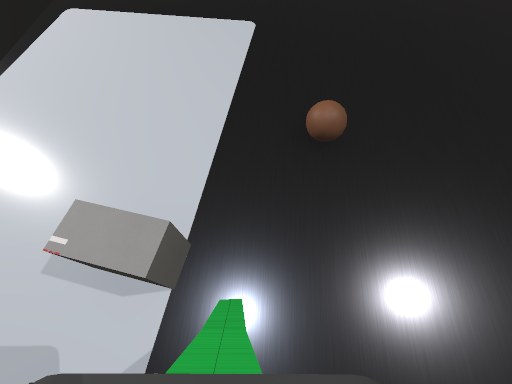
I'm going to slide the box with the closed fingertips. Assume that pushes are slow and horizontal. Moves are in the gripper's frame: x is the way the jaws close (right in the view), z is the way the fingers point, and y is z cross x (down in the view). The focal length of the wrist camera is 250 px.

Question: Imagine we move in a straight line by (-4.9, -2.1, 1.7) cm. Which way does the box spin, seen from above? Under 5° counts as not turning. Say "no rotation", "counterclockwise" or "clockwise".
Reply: no rotation

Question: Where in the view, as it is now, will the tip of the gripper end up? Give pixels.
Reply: (158, 258)

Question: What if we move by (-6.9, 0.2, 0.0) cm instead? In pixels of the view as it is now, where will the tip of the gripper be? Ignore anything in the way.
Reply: (118, 307)

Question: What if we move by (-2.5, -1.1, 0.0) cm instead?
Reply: (188, 287)

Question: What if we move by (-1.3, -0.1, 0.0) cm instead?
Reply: (210, 303)

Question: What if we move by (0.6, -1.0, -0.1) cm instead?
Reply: (240, 290)
